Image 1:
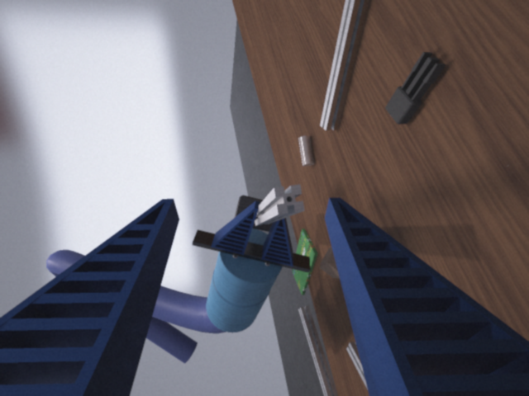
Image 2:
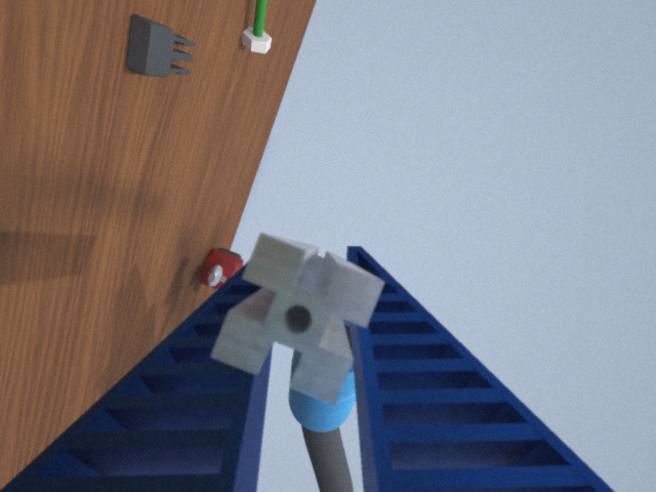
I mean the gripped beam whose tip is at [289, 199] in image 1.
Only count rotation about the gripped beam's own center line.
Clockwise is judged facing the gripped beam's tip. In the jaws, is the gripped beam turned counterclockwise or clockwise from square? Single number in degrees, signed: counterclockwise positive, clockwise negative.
+22.2
